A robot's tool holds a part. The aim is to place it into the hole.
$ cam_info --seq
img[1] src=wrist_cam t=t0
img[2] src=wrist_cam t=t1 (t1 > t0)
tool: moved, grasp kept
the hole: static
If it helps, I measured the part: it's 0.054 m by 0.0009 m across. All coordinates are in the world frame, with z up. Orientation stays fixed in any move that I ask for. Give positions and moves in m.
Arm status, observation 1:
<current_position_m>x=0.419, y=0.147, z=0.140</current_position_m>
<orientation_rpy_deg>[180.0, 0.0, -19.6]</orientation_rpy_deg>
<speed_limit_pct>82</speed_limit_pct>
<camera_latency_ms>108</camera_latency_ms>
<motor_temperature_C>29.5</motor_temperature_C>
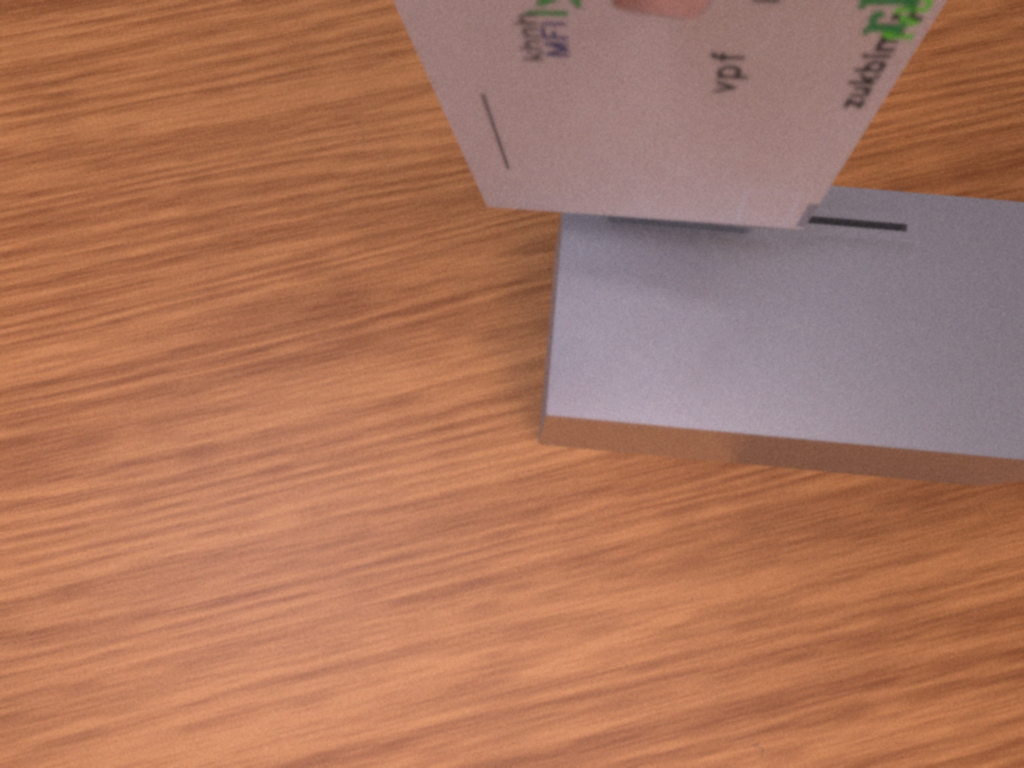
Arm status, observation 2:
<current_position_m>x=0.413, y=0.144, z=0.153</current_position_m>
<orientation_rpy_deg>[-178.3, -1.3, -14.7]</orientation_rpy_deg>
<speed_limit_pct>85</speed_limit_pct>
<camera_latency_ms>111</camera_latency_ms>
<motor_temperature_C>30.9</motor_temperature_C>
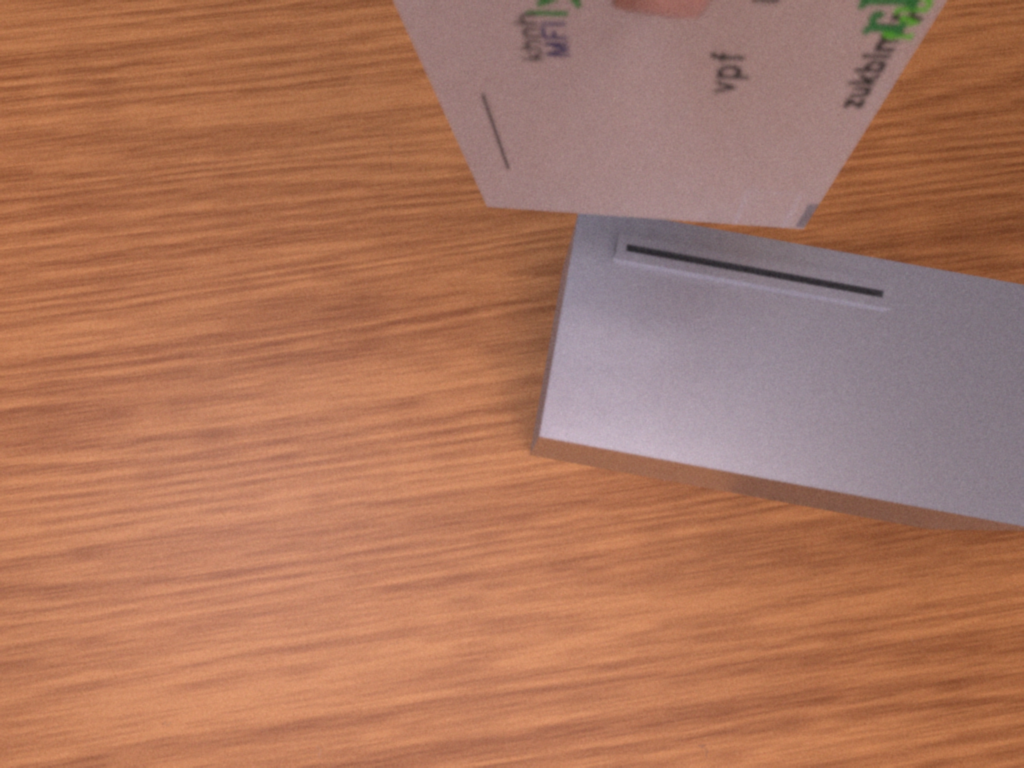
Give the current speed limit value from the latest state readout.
85%
